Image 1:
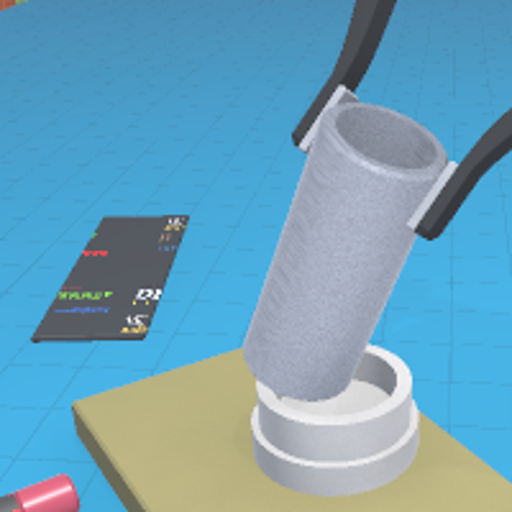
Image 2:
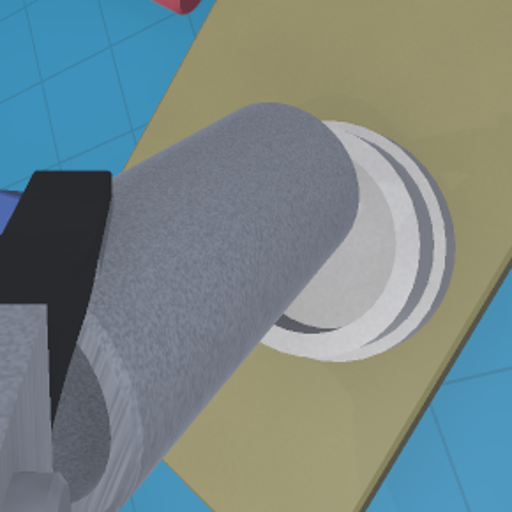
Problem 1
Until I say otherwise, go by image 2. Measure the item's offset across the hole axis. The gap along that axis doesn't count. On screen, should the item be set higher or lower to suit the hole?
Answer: lower
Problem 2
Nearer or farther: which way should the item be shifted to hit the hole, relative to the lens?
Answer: Nearer
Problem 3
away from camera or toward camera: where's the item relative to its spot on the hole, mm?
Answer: away from camera, 3.3 mm
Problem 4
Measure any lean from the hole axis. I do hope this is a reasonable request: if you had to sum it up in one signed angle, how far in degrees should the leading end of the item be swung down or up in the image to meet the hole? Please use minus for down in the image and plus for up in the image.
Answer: -22°
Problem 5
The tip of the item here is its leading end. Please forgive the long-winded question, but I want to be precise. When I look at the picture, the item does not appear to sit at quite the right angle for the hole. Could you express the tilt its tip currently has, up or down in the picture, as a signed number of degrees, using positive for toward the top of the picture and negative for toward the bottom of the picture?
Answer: +22°
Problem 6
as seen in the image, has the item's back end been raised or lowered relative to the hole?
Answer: it's been lowered.
